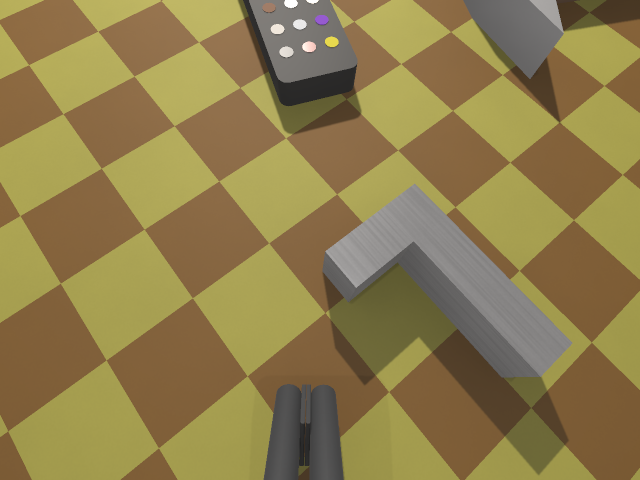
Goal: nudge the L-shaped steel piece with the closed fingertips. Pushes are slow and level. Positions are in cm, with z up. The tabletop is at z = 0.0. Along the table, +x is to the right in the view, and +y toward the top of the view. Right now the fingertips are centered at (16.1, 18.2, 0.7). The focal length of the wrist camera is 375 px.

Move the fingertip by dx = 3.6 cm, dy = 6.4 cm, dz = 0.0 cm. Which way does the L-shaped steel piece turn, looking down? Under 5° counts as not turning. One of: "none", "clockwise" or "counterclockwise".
clockwise
